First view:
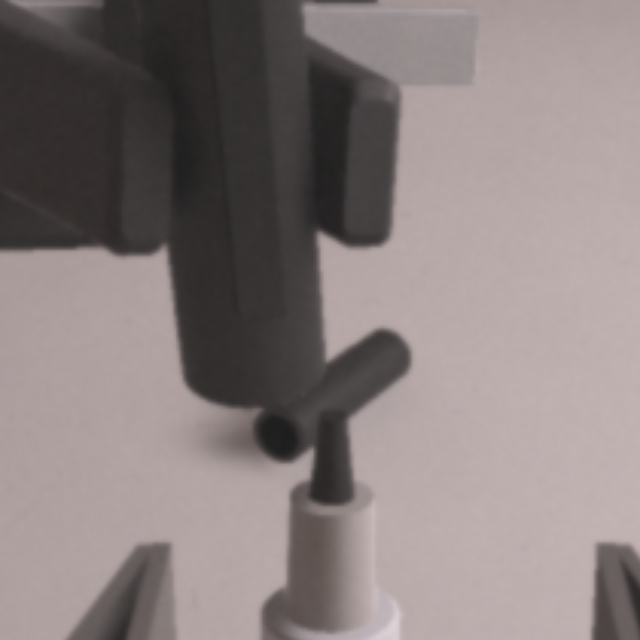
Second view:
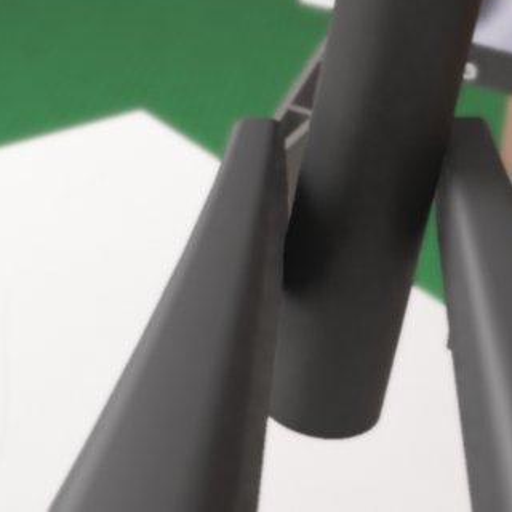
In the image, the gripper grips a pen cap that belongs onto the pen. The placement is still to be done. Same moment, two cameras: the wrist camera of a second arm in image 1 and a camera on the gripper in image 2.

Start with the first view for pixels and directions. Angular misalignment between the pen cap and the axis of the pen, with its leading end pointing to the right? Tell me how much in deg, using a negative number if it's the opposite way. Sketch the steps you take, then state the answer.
Leading end at (254, 369)
30 mm back along its center line: (228, 96)
If it were straight, that would be at (252, 76)
The difference has a component of 22.2 px to the left
At about 10.82 px/mm, that's 22.2 / 10.82 = 2.1 mm
Its upper end leans asin(2.1 / 30) = 4° that way, so its leading end points to the right
Final answer: 4

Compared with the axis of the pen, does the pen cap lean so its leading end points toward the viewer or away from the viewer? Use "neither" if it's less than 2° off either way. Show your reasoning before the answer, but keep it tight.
If it were straight, the pen cap would be seen about 66° from end-on
It's seen about 56° from end-on
Its upper end leans 66 - 56 = 10° toward the viewer, so its leading end points away from the viewer
Final answer: away

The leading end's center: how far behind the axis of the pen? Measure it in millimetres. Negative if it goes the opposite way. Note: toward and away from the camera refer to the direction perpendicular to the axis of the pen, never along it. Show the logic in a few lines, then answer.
The first view: leading end at (254, 369), pen at (333, 415)
The second view: leading end at (317, 400), pen at (226, 466)
Let g be the gap along the axis, d the offset away from the first view's camera, and s the offset to the right in the first view
s ≈ -8.2 mm
In the first view it looks 4.5 mm out along the axis: 0.9 g + 0.43 d + 0.01 s = 4.5
In the second view it looks 6.9 mm out along the axis: 0.71 g - 0.62 d + 0.32 s = 6.9
Solving: g = 8.0 mm, d = -6.2 mm
Final answer: -6.2
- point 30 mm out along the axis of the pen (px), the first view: (337, 140)
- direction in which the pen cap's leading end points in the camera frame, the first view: [0.04, 0.78, 0.62]
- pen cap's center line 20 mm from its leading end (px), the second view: (353, 241)
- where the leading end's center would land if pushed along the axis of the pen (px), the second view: (313, 454)
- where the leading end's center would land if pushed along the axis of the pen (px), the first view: (255, 440)

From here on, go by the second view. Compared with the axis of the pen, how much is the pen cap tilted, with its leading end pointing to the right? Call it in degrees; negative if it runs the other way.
-8

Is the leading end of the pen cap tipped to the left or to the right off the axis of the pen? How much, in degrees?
left, 8°
